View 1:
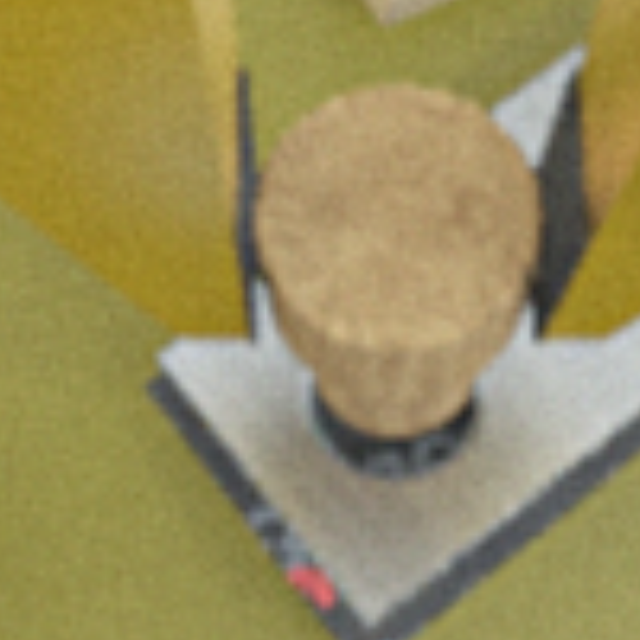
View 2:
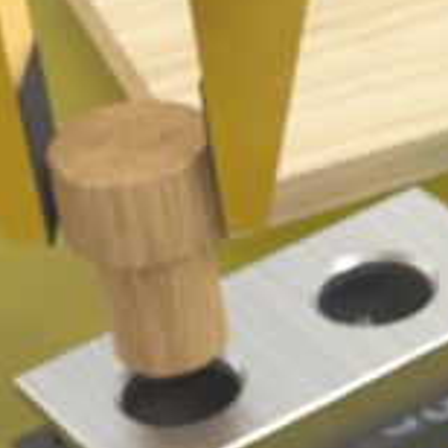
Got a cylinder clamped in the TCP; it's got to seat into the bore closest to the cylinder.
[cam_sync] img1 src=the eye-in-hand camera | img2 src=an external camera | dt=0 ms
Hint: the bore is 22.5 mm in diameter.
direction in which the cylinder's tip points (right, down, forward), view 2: [0.12, 0.83, 0.55]
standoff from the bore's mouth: 6.8 mm
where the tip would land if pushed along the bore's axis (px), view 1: (393, 377)

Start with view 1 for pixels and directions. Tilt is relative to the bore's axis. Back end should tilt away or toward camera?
toward

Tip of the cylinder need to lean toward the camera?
No

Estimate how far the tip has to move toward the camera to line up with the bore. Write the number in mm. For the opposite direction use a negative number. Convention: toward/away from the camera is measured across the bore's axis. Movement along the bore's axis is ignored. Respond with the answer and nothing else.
1.7
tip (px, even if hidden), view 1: (394, 361)
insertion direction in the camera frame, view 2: [0.10, 0.81, 0.59]
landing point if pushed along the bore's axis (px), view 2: (179, 379)
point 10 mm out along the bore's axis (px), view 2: (170, 341)
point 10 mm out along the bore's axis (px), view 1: (396, 367)
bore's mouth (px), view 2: (179, 385)
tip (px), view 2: (174, 349)

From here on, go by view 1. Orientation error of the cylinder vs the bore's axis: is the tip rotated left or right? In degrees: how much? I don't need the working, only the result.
right, 2 degrees
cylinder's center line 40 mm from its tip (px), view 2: (134, 161)
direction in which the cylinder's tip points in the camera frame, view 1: [0.04, 0.37, 0.93]
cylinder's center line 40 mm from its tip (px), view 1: (397, 229)
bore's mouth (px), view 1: (394, 389)
